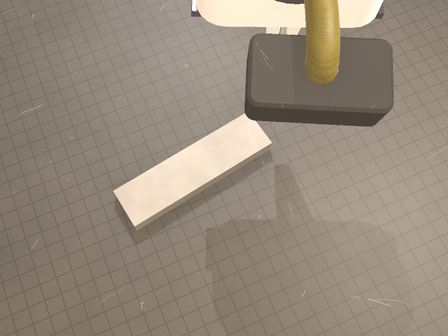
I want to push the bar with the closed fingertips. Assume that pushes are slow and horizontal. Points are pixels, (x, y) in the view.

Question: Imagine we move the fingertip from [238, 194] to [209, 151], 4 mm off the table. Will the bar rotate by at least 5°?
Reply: Yes.

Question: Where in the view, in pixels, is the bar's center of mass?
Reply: [194, 169]
